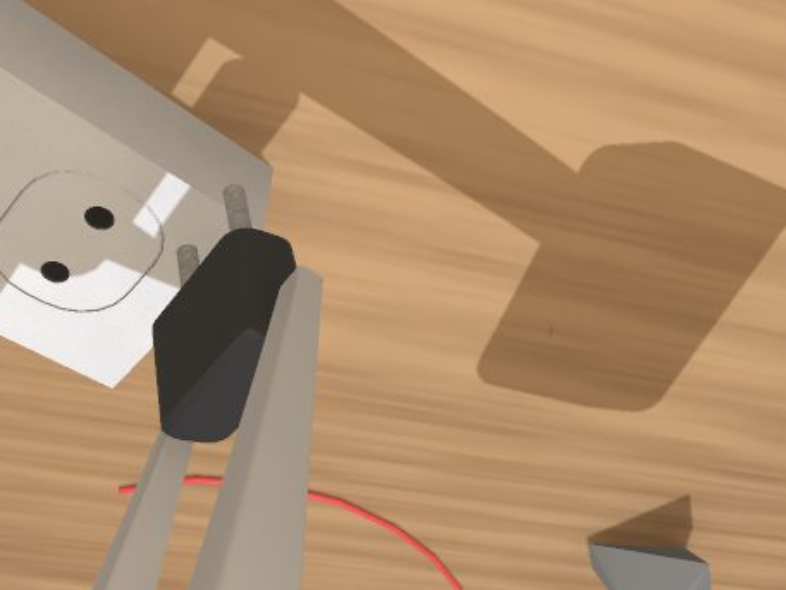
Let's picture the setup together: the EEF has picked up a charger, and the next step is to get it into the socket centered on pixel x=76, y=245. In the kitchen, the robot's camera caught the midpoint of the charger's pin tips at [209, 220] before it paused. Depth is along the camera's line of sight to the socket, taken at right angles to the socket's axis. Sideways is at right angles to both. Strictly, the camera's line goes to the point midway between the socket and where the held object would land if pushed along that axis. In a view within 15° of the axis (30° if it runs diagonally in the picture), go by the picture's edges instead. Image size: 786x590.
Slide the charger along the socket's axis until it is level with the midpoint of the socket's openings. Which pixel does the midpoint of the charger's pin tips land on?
[212, 208]

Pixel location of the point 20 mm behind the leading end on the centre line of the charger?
[221, 293]

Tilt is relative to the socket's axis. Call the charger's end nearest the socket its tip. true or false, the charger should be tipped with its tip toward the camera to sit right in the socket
false

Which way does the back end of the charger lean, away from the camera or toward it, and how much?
Away from the camera, 5 degrees.

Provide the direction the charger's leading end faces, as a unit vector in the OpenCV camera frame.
[-0.29, -0.71, 0.64]

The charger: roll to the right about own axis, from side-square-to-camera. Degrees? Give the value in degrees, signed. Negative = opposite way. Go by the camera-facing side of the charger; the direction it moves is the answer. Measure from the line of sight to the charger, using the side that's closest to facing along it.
+36

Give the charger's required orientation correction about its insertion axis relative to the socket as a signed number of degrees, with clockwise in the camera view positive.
4°

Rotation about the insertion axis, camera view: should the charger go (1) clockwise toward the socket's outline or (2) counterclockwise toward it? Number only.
1

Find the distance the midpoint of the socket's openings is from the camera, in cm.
19.8 cm

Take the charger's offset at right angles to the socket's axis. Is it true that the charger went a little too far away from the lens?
No

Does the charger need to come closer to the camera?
No.

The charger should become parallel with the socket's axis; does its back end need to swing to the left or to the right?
left

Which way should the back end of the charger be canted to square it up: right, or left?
It should be canted left.

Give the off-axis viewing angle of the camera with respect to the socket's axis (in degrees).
41°

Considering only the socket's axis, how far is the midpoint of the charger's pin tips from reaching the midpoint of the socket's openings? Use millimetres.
4.4 mm
